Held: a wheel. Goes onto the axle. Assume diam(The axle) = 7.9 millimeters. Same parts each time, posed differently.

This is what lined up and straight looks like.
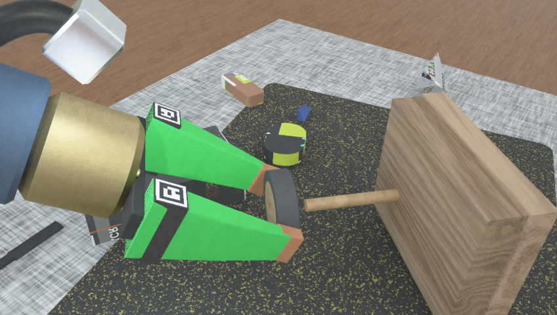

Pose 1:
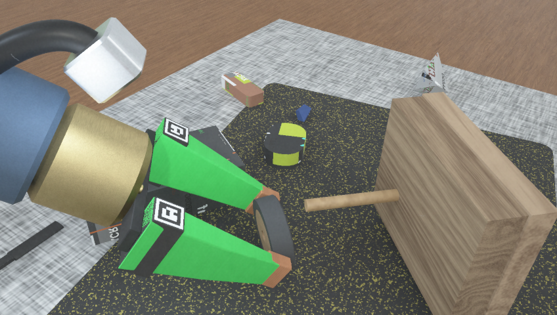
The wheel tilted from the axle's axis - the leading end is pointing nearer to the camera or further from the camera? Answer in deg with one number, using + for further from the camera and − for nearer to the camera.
0
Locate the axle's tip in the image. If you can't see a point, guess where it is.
(305, 205)

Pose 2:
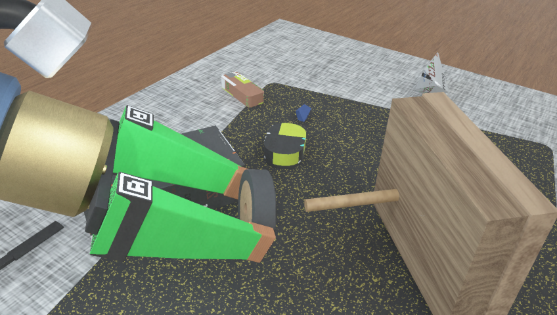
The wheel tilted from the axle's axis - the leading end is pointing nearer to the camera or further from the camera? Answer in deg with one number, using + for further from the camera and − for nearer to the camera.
6
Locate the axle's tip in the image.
(305, 205)

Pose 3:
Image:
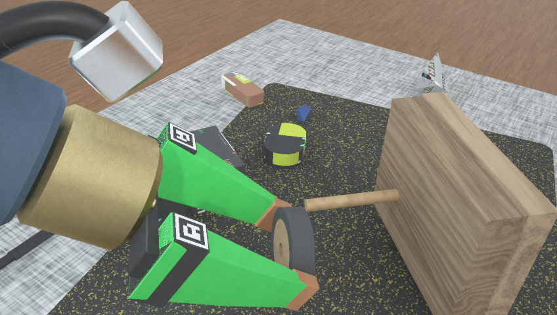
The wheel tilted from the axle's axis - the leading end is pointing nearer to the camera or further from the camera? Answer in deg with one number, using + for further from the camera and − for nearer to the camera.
5
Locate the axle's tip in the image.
(305, 205)

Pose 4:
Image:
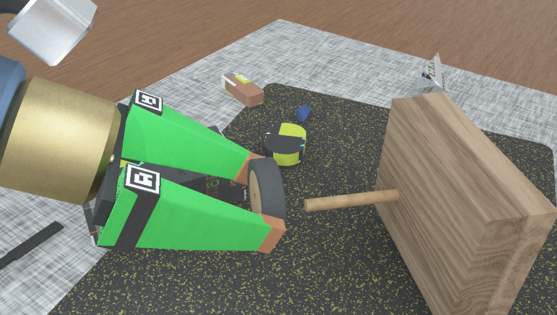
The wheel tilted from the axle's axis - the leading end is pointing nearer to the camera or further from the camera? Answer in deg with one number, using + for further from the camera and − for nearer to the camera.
2
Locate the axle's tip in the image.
(305, 205)

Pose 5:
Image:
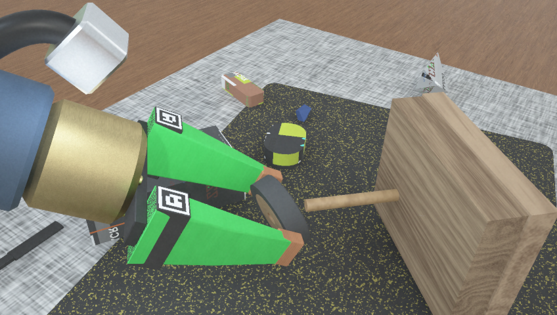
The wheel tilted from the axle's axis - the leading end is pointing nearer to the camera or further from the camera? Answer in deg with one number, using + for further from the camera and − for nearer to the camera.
2
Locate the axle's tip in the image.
(305, 205)

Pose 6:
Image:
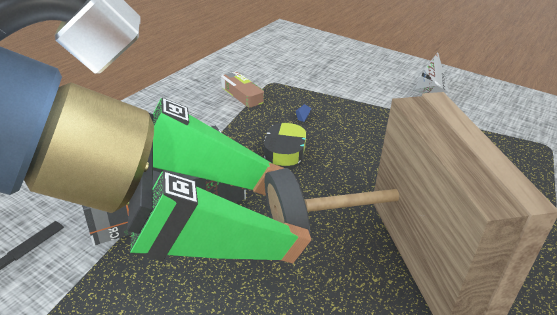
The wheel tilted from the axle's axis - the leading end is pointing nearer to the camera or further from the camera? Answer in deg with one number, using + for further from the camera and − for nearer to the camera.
1
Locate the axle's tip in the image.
(305, 205)

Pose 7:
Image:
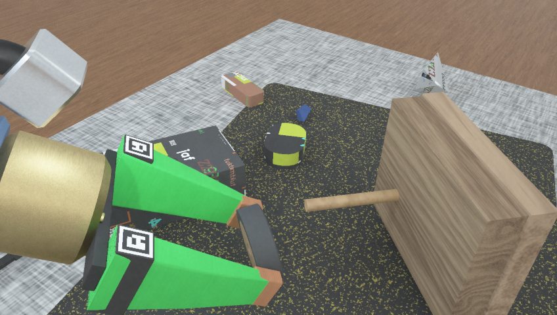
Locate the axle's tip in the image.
(305, 205)
